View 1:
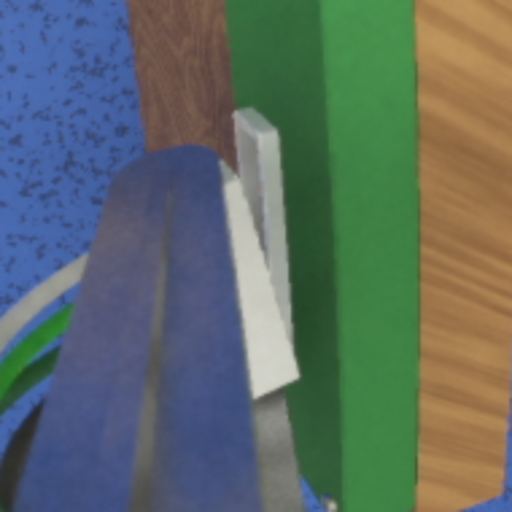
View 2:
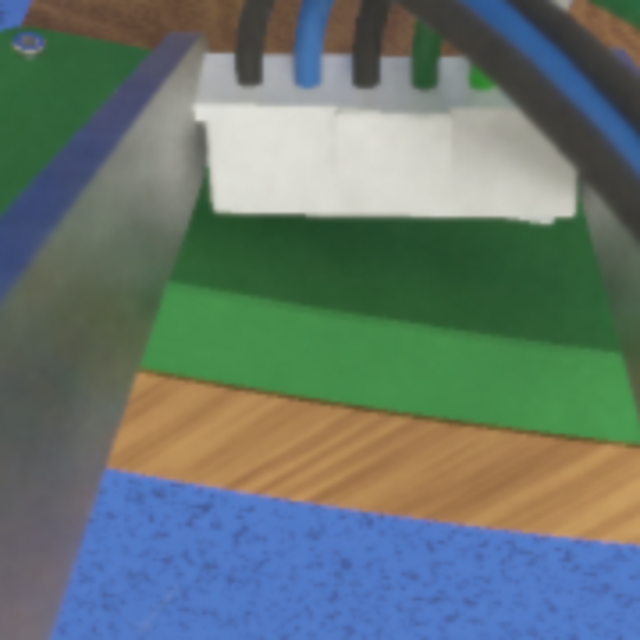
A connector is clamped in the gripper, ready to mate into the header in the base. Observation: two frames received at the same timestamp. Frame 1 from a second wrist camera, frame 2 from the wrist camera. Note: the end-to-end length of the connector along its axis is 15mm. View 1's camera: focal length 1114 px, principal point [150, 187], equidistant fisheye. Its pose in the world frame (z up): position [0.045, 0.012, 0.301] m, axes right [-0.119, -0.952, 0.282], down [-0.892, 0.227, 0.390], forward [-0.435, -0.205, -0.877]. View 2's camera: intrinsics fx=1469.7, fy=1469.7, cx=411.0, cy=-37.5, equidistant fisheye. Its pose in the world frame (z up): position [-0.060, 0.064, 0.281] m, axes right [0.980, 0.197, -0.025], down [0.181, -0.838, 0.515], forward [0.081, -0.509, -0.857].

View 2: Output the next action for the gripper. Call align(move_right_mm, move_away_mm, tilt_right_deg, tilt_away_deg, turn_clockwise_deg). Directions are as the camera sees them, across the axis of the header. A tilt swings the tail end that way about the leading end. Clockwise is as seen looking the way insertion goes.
align(-2.7, 13.0, 11, 2, 1)

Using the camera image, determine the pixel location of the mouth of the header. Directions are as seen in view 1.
[255, 237]

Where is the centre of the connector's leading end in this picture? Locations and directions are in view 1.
[262, 272]

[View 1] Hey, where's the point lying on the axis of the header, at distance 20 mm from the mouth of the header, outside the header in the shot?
[142, 266]

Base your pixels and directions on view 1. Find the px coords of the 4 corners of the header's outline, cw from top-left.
[236, 122], [255, 141], [272, 346], [254, 321]

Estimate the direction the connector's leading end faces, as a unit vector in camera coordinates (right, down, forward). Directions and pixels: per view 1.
[0.91, -0.39, 0.13]

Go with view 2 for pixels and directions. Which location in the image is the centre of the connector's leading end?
[394, 191]

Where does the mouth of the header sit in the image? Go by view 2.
[382, 142]

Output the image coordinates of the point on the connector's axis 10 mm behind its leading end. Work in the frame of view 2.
[394, 119]

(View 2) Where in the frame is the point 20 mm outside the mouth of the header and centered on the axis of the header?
[416, 2]

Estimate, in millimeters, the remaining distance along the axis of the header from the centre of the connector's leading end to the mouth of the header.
3.8 mm

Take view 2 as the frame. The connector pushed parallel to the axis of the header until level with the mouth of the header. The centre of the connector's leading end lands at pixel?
[388, 217]

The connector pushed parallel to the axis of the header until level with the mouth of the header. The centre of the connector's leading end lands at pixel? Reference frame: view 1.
[284, 266]

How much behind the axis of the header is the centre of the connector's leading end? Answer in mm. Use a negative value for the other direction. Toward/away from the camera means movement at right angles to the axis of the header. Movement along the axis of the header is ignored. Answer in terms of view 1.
-11.9

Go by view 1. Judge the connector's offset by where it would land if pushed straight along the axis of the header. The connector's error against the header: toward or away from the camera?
Toward

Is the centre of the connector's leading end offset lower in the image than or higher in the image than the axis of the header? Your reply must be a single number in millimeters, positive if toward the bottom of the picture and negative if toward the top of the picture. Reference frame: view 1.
5.8
